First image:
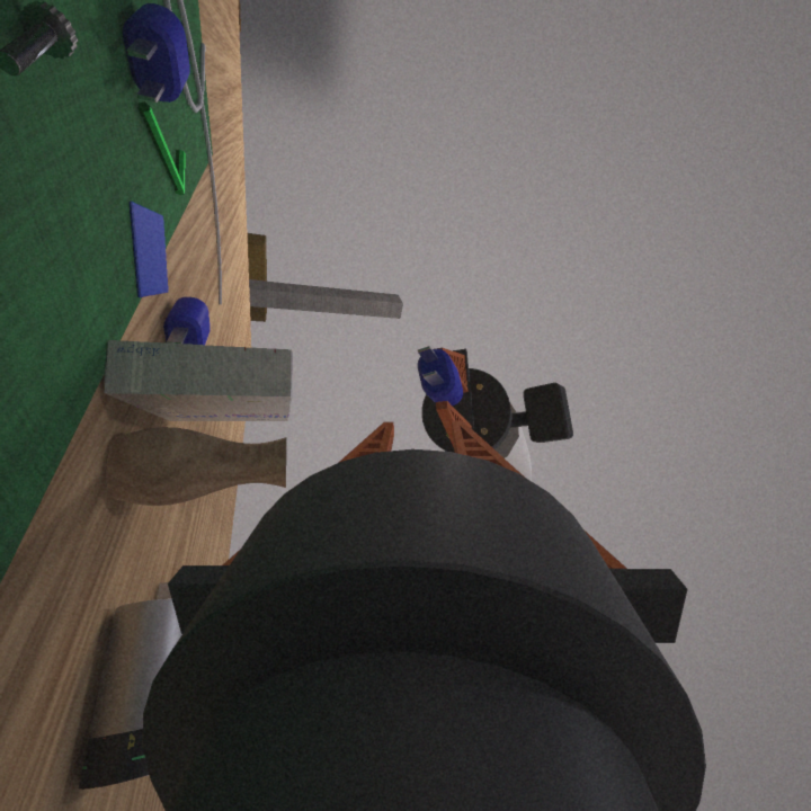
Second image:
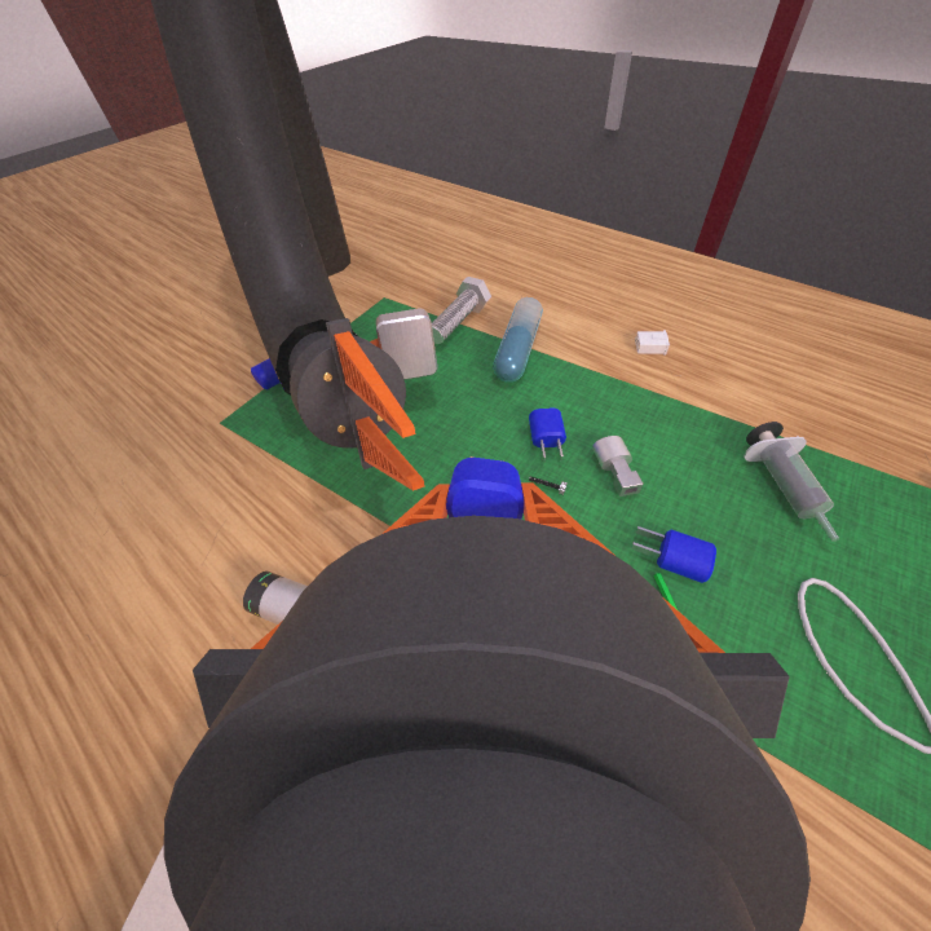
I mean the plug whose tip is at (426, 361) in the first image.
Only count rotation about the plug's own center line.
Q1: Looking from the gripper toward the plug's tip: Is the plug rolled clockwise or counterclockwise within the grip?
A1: clockwise

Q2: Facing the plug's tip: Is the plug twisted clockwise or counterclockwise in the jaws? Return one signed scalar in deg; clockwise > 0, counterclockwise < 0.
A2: -9

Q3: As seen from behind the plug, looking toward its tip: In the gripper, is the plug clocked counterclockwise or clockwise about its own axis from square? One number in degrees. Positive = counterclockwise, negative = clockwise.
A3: -9

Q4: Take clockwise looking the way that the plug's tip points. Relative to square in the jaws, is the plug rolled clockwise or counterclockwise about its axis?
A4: clockwise
